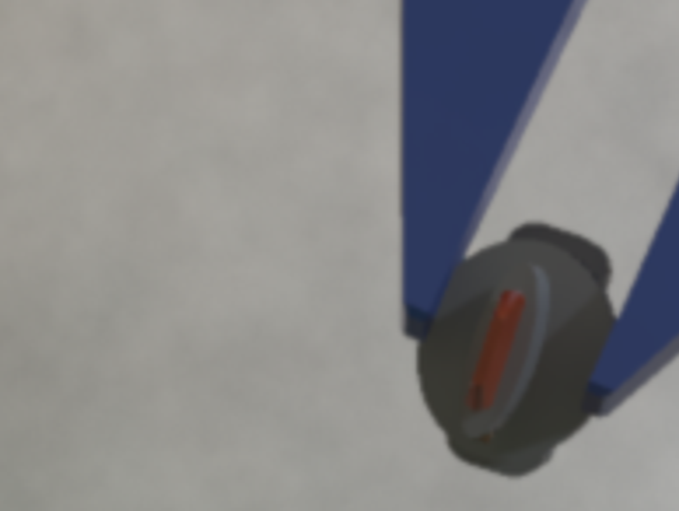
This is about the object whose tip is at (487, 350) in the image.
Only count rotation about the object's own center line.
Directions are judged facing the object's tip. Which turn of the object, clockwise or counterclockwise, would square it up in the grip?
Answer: clockwise
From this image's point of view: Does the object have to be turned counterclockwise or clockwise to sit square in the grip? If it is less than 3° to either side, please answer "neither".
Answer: clockwise
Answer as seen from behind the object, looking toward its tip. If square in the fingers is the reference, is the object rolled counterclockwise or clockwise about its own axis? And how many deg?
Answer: clockwise, 4°
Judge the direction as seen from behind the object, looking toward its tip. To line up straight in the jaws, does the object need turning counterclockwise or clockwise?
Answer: counterclockwise
